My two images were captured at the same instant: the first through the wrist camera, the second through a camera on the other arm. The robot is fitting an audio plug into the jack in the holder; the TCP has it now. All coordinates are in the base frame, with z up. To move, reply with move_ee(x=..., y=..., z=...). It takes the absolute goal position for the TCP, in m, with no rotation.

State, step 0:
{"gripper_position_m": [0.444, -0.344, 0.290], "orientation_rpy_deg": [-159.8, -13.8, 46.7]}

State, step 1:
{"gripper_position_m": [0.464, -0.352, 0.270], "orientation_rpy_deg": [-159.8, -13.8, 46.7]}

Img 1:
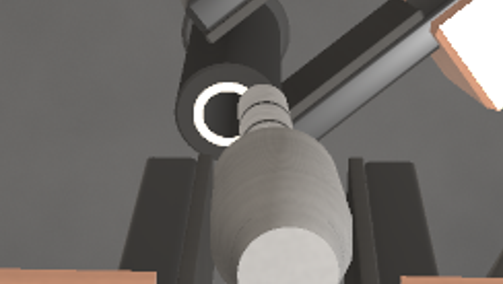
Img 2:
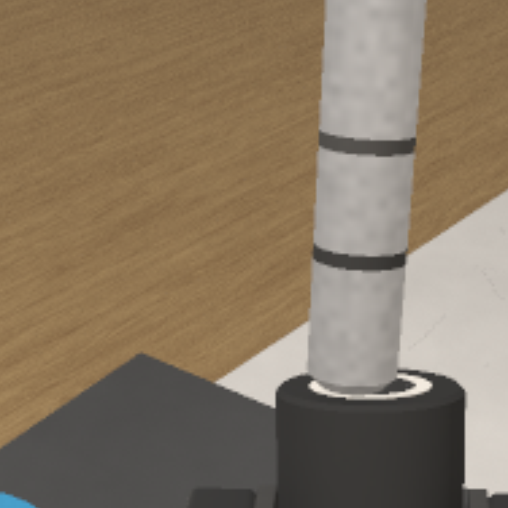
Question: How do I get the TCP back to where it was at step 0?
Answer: move_ee(x=0.444, y=-0.344, z=0.290)
